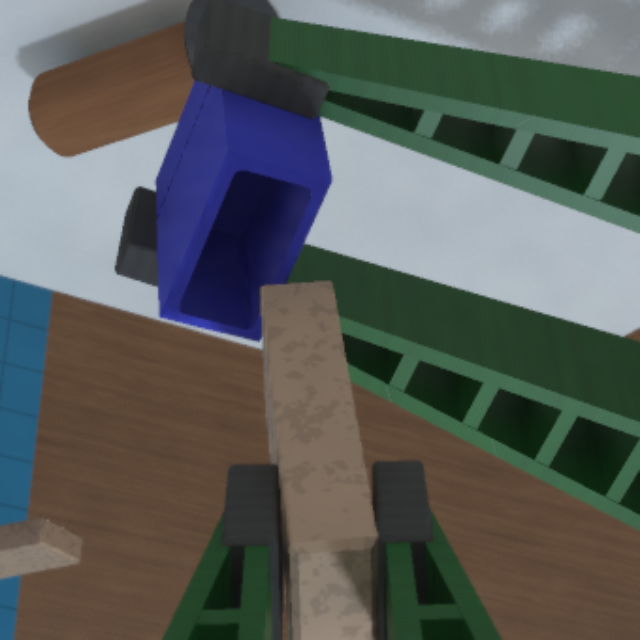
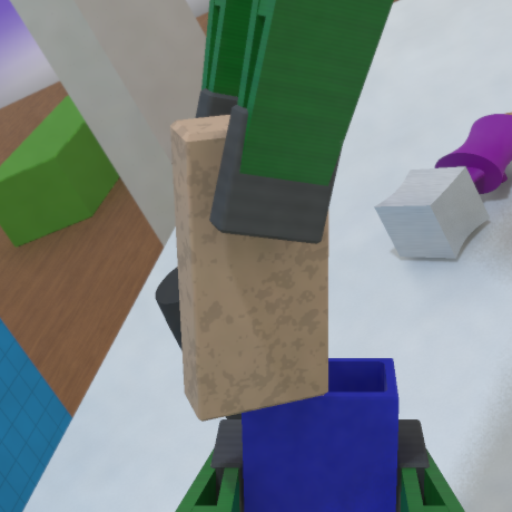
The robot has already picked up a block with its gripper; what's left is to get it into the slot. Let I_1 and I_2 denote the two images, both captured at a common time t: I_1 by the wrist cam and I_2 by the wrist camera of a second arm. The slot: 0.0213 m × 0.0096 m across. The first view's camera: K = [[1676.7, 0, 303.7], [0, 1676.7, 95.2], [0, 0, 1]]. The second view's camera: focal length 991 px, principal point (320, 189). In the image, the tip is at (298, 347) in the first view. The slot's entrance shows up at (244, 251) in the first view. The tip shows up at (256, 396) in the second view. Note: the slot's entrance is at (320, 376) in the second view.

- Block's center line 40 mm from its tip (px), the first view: (332, 598)
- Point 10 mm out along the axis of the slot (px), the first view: (249, 303)
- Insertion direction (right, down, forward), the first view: [-0.09, -0.49, 0.87]
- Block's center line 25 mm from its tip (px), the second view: (252, 242)
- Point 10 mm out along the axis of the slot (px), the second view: (320, 320)
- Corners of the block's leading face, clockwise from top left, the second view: (189, 397), (306, 372), (323, 395), (202, 422)
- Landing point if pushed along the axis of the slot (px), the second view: (256, 411)
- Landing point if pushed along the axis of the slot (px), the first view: (296, 334)
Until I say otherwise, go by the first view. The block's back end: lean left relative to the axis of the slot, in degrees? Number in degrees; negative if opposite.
0
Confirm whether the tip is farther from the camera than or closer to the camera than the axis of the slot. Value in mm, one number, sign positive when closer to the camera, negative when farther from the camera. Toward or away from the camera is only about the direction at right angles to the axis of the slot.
-13
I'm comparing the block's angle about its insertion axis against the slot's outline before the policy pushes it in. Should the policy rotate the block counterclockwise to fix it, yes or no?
No.
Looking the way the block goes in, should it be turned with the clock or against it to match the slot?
With it
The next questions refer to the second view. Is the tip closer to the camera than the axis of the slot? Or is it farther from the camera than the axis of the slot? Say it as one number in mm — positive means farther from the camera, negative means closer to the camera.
-10
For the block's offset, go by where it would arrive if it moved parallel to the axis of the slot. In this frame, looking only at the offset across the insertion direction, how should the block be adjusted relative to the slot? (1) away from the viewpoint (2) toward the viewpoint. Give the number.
1
